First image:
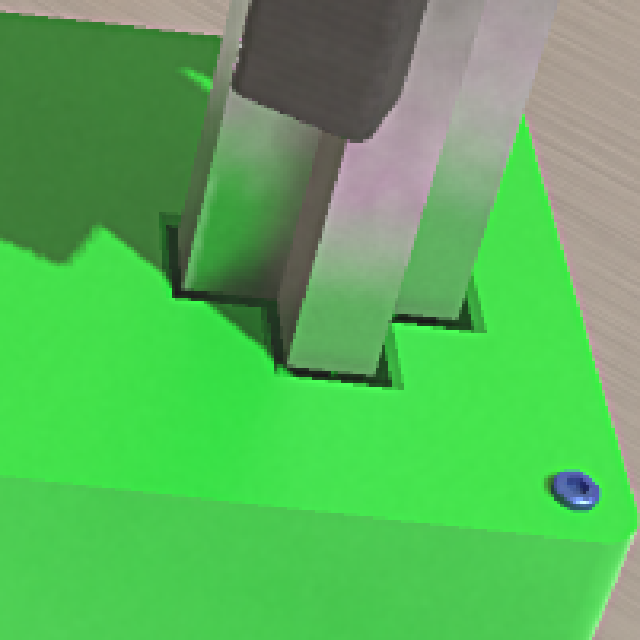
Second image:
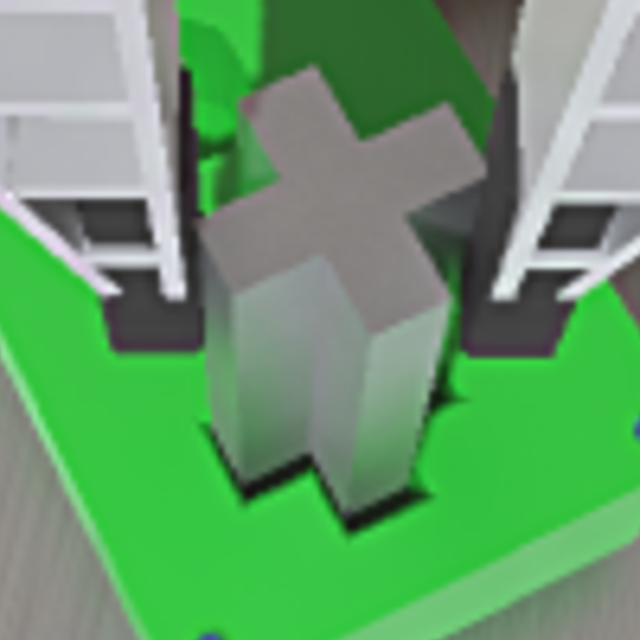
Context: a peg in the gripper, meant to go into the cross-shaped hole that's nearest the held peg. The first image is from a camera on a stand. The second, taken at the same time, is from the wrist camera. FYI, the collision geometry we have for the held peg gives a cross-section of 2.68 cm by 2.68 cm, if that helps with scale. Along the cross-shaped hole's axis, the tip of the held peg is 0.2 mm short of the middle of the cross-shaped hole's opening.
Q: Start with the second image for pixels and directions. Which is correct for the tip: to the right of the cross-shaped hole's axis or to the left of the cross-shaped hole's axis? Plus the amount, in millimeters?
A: 1 mm left
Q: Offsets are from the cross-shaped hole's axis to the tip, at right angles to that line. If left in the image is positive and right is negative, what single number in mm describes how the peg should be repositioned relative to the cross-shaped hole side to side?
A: -1 mm
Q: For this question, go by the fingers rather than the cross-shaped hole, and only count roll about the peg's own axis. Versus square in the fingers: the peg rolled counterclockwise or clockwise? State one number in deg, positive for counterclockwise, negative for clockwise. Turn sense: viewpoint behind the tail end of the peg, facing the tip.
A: +28
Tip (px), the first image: (315, 276)
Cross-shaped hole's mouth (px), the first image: (319, 271)
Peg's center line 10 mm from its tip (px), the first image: (336, 198)
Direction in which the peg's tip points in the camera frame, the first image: [-0.10, 0.82, 0.56]
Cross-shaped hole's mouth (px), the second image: (333, 408)
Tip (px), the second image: (324, 408)
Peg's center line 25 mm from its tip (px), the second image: (330, 335)
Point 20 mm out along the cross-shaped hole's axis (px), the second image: (339, 352)
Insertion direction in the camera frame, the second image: [0.02, 0.36, 0.93]
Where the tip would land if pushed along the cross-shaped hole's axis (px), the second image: (324, 408)
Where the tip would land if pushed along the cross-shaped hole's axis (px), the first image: (315, 277)
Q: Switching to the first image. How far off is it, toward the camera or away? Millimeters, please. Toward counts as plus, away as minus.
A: +1 mm
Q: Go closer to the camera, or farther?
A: Farther.
